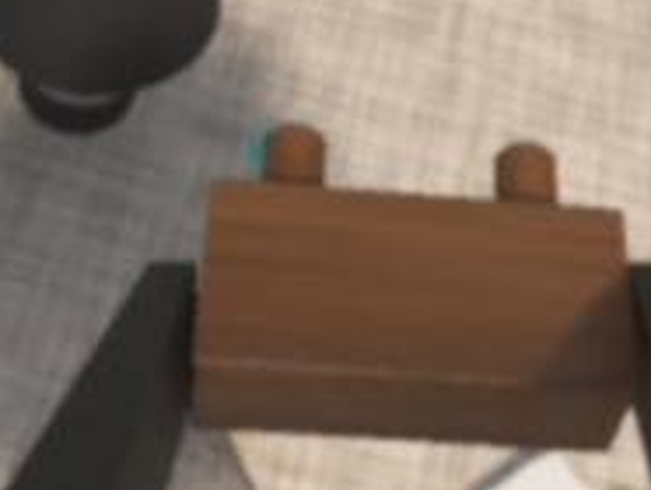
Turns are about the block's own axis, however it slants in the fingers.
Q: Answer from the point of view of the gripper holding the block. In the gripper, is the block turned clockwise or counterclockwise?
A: clockwise
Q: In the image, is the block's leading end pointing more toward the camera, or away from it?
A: away
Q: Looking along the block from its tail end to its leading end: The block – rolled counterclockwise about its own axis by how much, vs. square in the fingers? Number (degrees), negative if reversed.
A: -8
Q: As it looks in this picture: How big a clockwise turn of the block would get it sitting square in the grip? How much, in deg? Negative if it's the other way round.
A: -8
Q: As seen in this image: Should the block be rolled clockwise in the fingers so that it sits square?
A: no
